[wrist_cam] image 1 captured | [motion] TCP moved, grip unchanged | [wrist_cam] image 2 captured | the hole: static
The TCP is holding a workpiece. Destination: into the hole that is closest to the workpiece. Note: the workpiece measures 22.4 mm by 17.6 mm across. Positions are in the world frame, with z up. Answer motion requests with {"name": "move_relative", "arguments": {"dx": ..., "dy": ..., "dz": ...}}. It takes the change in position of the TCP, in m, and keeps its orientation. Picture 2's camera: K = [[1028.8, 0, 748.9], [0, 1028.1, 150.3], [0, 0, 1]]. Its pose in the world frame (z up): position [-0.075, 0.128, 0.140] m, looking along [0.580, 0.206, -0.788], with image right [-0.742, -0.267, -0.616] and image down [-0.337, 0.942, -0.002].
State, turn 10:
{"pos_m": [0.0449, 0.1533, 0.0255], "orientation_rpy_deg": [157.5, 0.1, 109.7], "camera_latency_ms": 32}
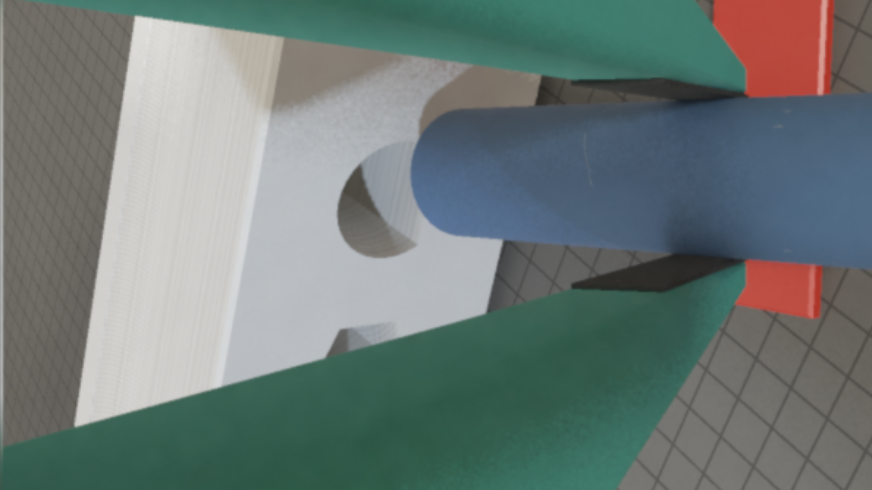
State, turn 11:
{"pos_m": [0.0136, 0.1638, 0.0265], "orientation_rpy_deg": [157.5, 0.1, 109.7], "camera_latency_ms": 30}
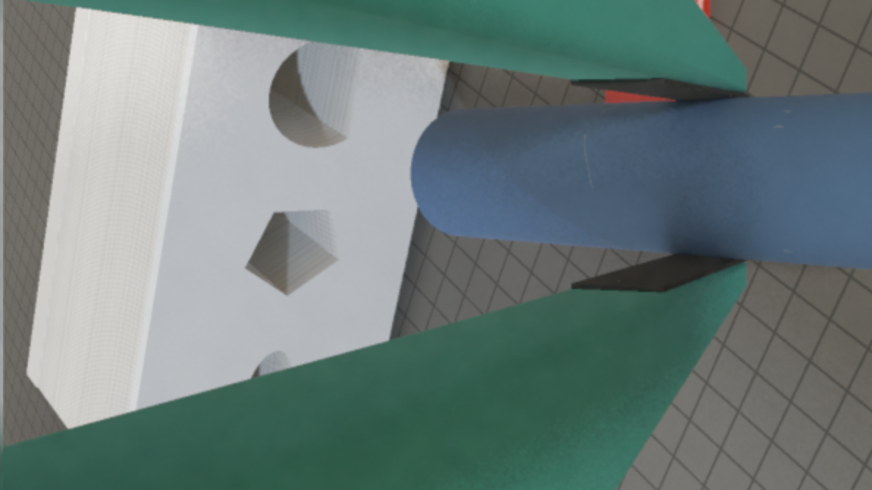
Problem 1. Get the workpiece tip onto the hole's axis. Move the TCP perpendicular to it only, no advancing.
{"name": "move_relative", "arguments": {"dx": 0.0000, "dy": 0.0000, "dz": 0.0020}}
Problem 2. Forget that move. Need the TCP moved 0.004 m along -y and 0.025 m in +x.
{"name": "move_relative", "arguments": {"dx": 0.0250, "dy": -0.0040, "dz": 0.0000}}
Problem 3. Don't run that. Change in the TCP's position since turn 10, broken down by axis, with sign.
[-0.0313, 0.0105, 0.0010]
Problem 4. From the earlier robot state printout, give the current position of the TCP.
[0.0136, 0.1638, 0.0265]
